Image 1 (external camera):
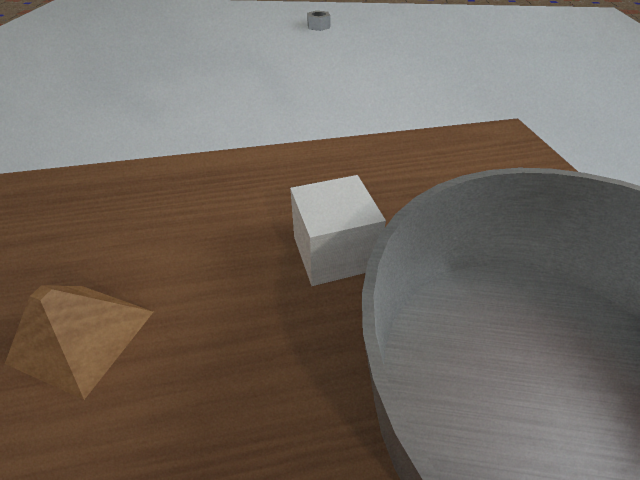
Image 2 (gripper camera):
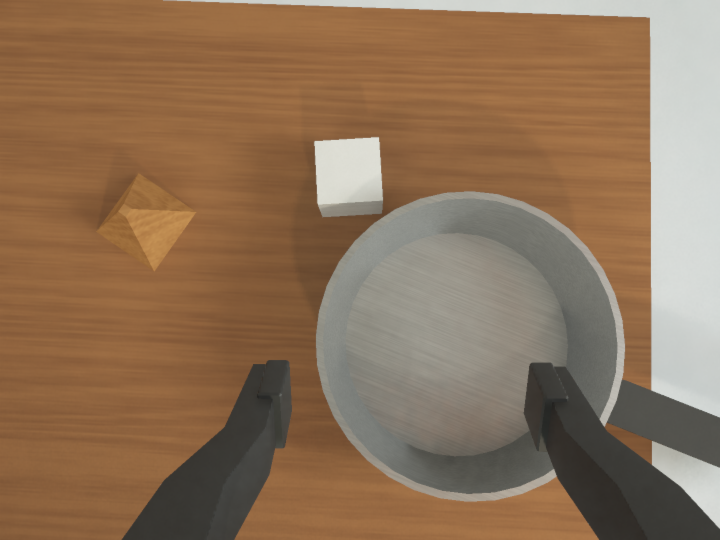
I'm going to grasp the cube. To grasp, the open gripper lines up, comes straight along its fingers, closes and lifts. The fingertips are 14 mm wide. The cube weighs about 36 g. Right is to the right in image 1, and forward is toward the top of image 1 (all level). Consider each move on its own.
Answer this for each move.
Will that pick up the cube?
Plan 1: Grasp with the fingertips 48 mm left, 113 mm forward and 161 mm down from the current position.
Yes.
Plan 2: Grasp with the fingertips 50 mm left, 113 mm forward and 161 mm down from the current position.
Yes.
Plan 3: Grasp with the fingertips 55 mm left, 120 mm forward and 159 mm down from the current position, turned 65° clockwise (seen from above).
No.
